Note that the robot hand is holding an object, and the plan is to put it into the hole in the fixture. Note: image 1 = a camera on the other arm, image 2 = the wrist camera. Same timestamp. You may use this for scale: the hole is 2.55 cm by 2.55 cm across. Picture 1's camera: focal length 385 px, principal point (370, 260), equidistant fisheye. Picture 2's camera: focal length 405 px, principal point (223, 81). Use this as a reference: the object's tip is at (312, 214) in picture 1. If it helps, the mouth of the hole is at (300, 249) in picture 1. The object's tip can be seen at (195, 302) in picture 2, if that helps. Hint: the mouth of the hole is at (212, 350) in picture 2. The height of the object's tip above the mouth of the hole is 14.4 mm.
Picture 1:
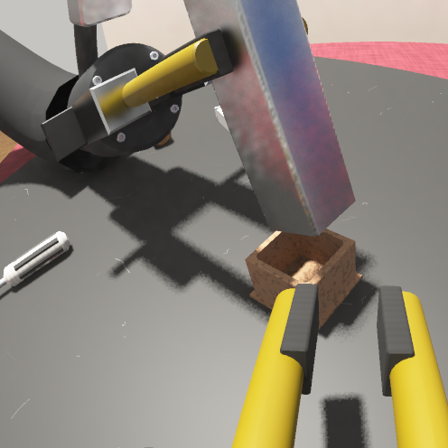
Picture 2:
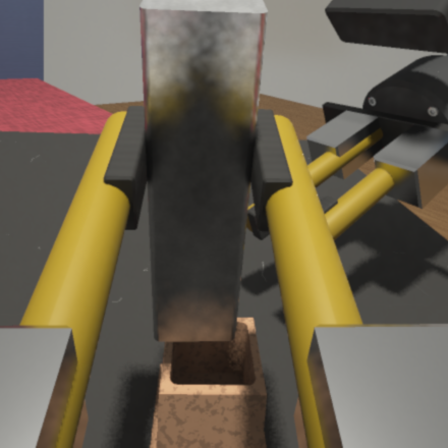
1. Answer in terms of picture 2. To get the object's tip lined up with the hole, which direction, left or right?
Right

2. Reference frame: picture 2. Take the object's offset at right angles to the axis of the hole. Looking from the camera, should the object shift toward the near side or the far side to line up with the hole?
Near side

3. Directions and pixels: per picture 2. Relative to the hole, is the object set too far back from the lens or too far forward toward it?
Too far back from the lens, 3 mm.

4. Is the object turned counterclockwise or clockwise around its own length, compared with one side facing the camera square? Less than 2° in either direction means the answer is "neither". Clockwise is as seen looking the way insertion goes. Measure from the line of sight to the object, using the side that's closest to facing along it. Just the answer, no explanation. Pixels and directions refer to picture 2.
neither

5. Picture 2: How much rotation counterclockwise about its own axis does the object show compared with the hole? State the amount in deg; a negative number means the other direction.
0

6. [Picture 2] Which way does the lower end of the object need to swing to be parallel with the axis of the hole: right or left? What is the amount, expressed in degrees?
1° left

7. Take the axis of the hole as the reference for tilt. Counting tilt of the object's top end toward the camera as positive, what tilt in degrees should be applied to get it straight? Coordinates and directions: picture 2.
-18°

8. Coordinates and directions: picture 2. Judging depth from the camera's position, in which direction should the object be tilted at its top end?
Away from the camera's position
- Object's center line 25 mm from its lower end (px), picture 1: (290, 151)
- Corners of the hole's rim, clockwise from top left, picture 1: (254, 257), (295, 219), (345, 241), (306, 284)
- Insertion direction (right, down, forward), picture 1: [-0.02, 0.69, 0.73]
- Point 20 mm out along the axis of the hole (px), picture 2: (215, 293)
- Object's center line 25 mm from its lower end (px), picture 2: (197, 247)
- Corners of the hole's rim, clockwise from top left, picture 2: (174, 320), (247, 322), (256, 385), (169, 384)
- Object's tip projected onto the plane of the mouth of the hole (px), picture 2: (193, 342)
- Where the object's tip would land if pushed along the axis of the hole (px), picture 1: (315, 242)
